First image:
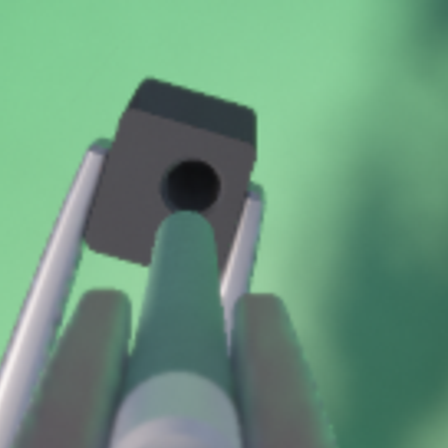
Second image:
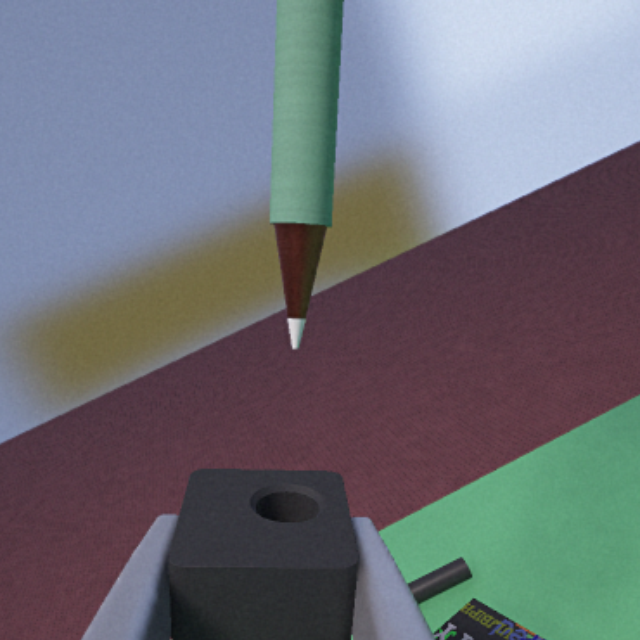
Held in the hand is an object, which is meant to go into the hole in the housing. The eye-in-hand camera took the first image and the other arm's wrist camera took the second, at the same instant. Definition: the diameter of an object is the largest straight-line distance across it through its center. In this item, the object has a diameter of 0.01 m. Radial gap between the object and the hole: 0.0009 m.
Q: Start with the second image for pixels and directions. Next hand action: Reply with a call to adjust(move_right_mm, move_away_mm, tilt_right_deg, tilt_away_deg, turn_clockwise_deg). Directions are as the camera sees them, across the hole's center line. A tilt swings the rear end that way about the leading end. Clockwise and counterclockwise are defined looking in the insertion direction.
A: adjust(-0.1, -0.6, 0, -10, 0)
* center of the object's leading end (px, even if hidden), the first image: [186, 224]
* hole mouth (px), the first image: [192, 187]
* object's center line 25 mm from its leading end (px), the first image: [185, 244]
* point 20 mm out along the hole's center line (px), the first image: [187, 213]
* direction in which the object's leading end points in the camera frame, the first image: [-0.08, 0.00, 1.00]
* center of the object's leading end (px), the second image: [295, 348]
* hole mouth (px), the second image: [287, 502]
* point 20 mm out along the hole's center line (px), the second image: [292, 401]
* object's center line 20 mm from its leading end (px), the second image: [300, 223]
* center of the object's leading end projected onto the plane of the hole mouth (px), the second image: [288, 500]
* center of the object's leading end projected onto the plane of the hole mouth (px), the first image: [194, 185]
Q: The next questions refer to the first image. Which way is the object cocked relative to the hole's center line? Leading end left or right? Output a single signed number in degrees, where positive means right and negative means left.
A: -1
